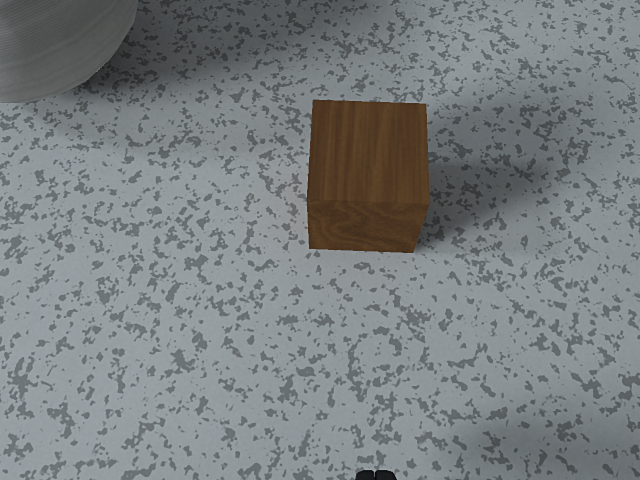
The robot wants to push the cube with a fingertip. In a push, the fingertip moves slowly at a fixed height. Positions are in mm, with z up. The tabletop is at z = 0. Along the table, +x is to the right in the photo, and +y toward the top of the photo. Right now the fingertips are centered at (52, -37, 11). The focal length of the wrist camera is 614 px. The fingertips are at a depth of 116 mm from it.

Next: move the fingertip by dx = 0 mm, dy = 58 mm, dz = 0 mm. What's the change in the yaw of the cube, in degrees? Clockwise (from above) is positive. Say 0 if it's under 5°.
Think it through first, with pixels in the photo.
The push goes from (374, 478) to (364, 208).
In the photo, it goes mostly up.
The center of mass is at (365, 179).
The push's line passes through the center of mass.
Pushing up, through the center of mass, slides it with almost no turn.
Answer: 0

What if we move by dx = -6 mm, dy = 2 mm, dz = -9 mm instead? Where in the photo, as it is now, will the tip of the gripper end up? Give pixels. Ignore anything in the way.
(343, 472)
